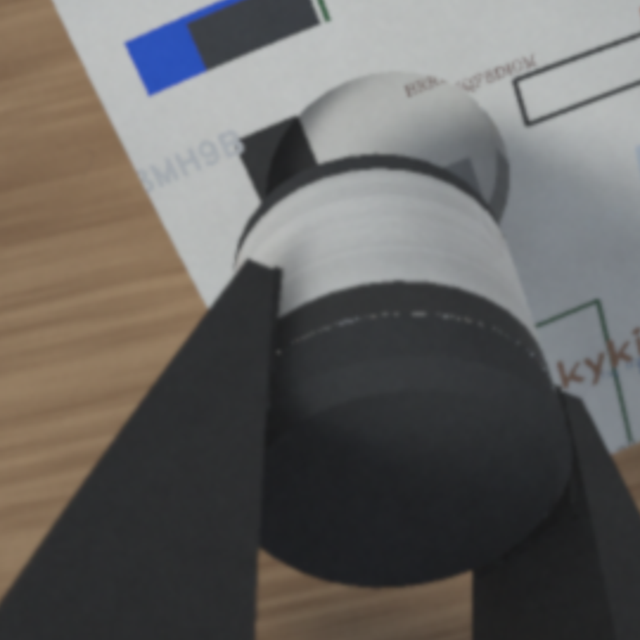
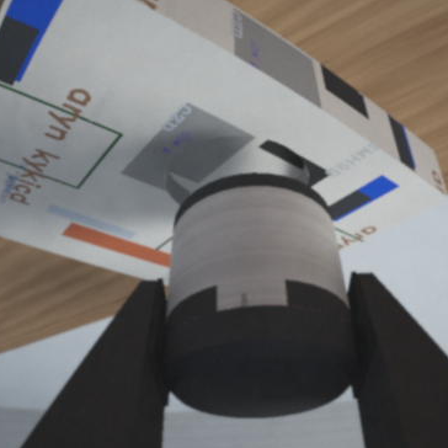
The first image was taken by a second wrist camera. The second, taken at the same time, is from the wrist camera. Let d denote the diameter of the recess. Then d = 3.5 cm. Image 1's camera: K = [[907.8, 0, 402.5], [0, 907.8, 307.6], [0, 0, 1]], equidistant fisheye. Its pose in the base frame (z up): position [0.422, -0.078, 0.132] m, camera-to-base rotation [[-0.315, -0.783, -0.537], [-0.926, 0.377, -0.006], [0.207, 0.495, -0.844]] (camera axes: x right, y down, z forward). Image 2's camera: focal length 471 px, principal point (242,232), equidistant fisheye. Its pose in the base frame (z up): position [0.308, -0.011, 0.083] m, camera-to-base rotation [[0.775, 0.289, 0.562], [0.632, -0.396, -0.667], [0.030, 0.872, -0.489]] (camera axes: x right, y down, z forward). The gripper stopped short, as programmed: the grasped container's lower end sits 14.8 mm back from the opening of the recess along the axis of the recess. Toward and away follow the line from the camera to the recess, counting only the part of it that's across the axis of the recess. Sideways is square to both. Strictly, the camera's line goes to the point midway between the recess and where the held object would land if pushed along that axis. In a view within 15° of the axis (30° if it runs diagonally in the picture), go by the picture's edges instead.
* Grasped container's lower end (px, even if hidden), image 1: (369,263)
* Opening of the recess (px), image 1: (390,192)
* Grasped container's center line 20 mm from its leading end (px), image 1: (384,372)
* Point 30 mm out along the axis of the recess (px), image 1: (443,296)
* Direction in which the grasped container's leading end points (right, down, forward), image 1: [-0.11, -0.63, 0.77]
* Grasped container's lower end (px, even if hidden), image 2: (253,223)
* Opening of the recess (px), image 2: (236,183)
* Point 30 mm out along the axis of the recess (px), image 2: (240,299)
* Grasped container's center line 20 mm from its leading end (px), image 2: (257,303)
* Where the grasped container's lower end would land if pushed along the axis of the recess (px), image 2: (250,168)
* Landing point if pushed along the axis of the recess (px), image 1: (351,215)
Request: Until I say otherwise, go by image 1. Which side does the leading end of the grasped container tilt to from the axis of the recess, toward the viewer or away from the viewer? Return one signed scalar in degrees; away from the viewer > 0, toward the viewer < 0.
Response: -6.4
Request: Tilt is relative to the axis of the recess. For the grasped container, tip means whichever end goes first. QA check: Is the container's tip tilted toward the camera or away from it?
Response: The tip is tilted 6.4° toward the camera.
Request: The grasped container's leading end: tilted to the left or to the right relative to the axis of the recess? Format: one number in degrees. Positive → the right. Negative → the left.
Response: 8.3
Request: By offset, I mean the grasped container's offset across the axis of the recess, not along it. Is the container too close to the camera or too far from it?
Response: Too far
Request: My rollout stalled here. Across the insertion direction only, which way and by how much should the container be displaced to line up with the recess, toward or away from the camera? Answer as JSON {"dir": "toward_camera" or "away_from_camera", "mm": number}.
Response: {"dir": "toward_camera", "mm": 1}
